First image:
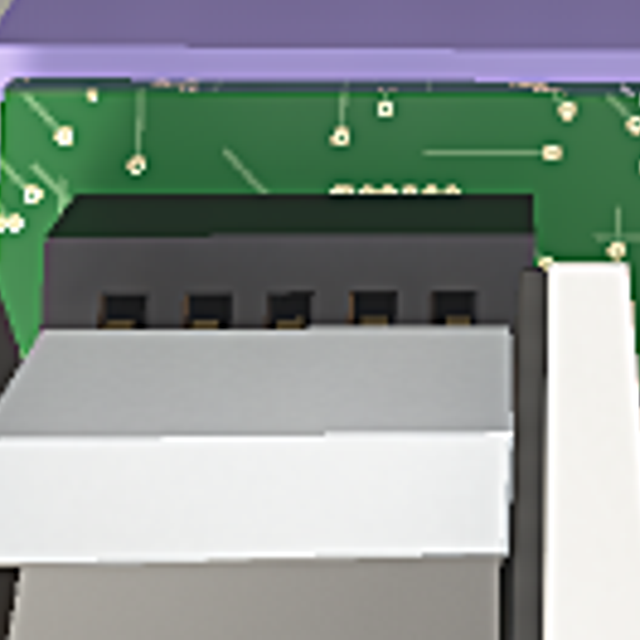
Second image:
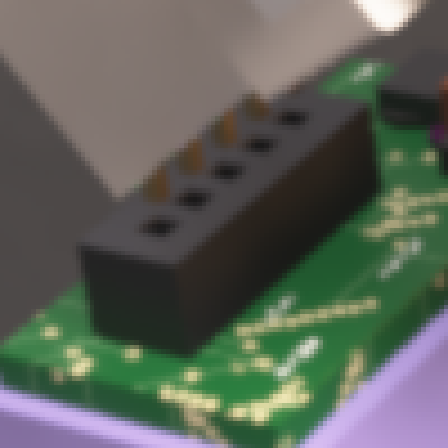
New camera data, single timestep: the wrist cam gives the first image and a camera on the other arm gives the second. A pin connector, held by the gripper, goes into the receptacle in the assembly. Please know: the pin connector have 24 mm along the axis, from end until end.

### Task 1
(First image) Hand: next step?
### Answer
It's lined up and straight, so guide it straight in.
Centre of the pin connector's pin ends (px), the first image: [290, 331]
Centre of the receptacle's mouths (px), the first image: [289, 316]
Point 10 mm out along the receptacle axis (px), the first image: [273, 376]
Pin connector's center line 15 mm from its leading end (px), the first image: [264, 429]
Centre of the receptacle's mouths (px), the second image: [227, 170]
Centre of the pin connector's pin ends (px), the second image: [225, 143]
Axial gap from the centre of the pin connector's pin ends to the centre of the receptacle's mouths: 2.4 mm
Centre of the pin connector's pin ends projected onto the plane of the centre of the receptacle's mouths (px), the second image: [229, 168]
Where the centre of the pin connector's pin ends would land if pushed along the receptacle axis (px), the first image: [294, 317]
